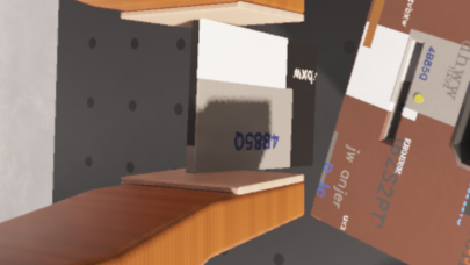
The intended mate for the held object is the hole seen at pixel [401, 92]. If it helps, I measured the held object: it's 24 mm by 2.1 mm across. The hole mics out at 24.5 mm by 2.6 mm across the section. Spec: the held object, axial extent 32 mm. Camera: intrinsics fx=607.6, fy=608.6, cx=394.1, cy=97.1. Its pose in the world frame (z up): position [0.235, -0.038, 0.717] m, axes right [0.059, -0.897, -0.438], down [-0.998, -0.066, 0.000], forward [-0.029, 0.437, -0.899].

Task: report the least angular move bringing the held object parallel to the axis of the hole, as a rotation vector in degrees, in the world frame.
[1, -3, 0]

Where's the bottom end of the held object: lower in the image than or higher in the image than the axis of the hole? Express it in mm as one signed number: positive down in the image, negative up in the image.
2.8

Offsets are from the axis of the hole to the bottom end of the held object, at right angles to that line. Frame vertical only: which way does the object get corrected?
Toward the top

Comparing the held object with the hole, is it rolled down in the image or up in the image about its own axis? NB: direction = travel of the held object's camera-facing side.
Up

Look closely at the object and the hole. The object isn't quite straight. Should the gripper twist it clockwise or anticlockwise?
clockwise

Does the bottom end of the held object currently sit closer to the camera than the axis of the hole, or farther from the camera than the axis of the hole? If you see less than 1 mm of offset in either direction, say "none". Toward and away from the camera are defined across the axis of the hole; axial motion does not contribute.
Farther

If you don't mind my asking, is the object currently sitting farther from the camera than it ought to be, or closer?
farther

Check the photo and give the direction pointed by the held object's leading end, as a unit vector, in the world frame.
[-0.06, -0.02, -1.00]

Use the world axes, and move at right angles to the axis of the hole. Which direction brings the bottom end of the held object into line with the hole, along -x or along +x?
+x

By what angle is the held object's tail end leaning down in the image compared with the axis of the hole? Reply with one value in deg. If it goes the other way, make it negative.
-4

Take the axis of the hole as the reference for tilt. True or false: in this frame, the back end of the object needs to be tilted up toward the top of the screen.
False
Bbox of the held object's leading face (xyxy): [304, 46, 317, 165]
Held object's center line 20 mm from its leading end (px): (244, 99)
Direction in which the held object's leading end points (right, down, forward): [0.45, 0.06, 0.89]
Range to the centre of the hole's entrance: 14.2 cm
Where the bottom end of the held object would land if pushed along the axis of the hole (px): (370, 104)
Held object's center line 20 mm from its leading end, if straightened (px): (246, 106)
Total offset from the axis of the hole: 8.7 mm
